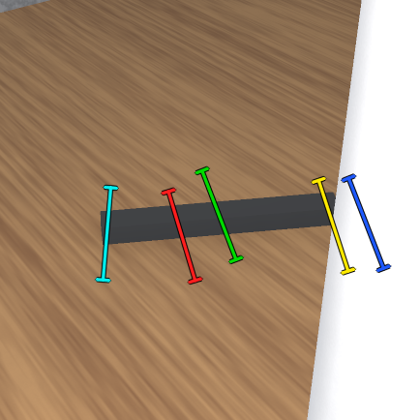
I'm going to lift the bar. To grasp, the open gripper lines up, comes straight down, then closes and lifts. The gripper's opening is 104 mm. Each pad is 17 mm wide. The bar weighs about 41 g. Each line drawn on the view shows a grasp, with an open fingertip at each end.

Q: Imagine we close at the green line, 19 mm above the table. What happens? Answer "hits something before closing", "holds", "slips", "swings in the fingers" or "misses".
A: misses
